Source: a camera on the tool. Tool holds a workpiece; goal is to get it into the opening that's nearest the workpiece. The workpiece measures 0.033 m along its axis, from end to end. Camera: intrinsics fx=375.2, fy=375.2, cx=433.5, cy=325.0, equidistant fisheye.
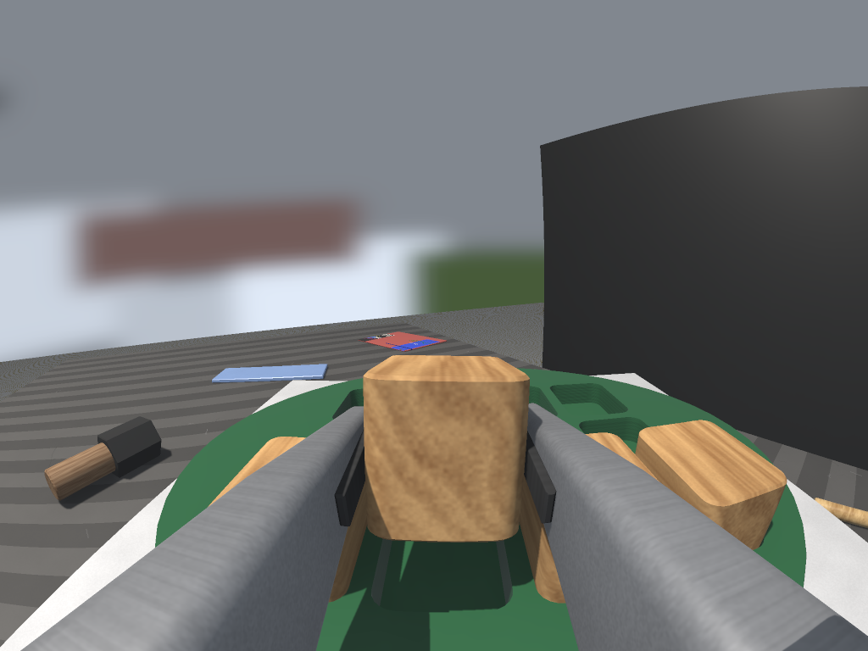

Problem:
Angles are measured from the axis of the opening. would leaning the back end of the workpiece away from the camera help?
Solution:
no
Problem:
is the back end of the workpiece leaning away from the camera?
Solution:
yes
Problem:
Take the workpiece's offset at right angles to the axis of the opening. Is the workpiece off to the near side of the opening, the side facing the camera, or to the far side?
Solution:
far
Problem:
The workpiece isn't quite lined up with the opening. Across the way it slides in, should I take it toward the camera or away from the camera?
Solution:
toward
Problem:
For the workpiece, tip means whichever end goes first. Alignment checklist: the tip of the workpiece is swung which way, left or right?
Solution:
left
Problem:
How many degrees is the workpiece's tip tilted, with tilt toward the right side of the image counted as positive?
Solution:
-2.2°
